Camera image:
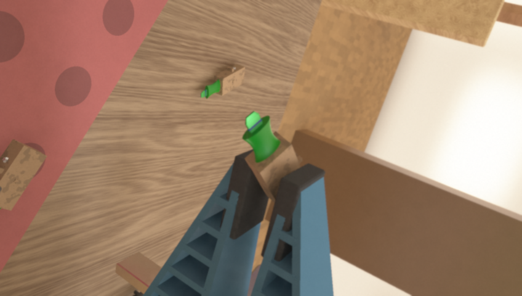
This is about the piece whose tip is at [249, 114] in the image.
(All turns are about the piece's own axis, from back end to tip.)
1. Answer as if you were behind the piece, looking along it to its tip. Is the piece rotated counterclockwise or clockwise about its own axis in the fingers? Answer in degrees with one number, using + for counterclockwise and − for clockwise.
+17
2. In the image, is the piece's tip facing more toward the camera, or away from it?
toward
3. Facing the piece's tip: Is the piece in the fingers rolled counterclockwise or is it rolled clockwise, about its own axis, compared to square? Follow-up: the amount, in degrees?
clockwise, 17 degrees
